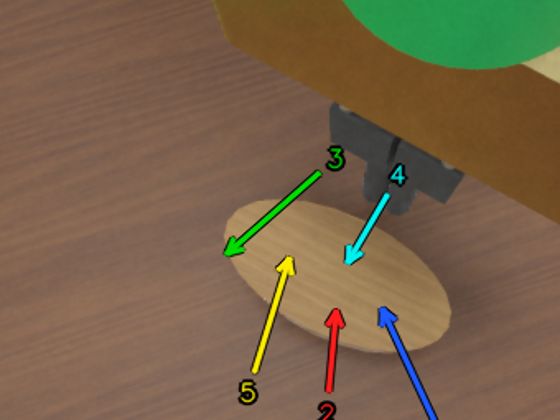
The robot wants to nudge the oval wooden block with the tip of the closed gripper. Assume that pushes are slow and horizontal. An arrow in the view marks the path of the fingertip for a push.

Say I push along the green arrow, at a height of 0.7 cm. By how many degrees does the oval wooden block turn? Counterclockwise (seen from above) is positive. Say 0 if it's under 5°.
25
